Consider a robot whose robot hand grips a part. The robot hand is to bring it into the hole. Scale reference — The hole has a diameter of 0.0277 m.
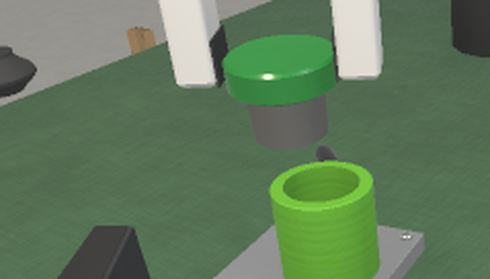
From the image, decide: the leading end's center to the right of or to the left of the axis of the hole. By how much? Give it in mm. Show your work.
Leading end at (291, 132), hole at (321, 183)
Gap along the axis ≈ 19.2 mm
Pushed straight in, it lands at (298, 181)
Its miss has a component of 22.4 px to the left
Scale that way ≈ 2.8 px/mm
Offset = 22.4 / 2.8 = 8.0 mm
Final answer: 8.0 mm left
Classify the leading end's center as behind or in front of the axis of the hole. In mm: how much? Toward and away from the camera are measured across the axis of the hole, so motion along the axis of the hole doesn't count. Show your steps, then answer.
Leading end at (291, 132), hole at (321, 183)
Gap along the axis ≈ 19.2 mm
Pushed straight in, it lands at (298, 181)
Its miss has a component of 5.0 px away from the viewer
Scale that way ≈ 1.26 px/mm
Offset = 5.0 / 1.26 = 4.0 mm
Final answer: 4.0 mm behind
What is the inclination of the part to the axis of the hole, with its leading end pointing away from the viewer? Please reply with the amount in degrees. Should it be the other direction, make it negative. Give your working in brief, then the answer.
If it were straight, the part would be seen about 67° from end-on
It's seen about 64° from end-on
Its upper end leans 67 - 64 = 3° toward the viewer, so its leading end points away from the viewer
Final answer: +3
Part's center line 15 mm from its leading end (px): (285, 92)
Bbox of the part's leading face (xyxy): [254, 116, 327, 149]
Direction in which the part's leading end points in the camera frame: [0.06, 0.83, 0.56]
